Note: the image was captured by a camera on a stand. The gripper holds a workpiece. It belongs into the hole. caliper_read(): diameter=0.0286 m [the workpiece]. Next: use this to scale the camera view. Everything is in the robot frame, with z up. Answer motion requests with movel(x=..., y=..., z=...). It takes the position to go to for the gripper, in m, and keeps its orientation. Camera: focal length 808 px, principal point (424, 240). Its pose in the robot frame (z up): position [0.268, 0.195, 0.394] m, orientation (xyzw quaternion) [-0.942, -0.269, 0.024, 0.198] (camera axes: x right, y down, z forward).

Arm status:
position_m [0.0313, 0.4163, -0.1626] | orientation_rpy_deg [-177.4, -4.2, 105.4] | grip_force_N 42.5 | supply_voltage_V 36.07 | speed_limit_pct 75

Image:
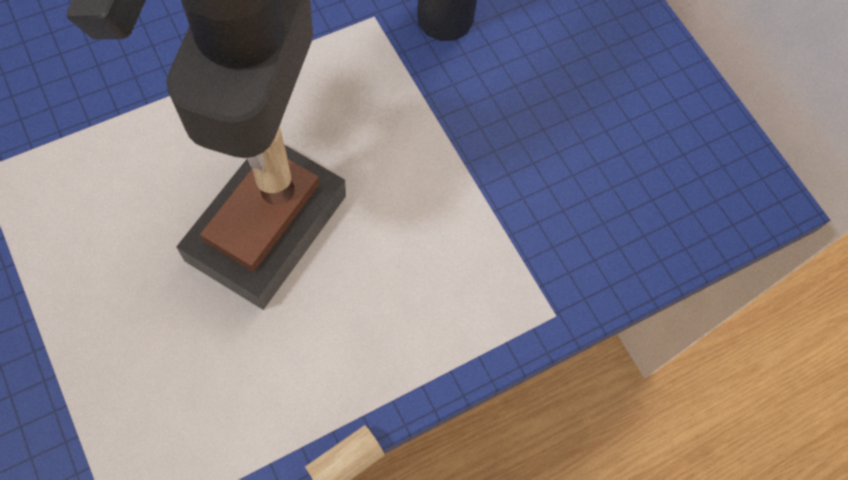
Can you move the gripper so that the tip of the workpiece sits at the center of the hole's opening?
movel(x=0.0307, y=0.4184, z=-0.1862)

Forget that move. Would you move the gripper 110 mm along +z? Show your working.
Now at [0.0313, 0.4163, -0.1626]
Move by [0.0000, 0.0000, 0.1100]
x: 0.0313 + 0.0000 = 0.0313
y: 0.4163 + 0.0000 = 0.4163
z: -0.1626 + 0.1100 = -0.0526
So: movel(x=0.0313, y=0.4163, z=-0.0526)
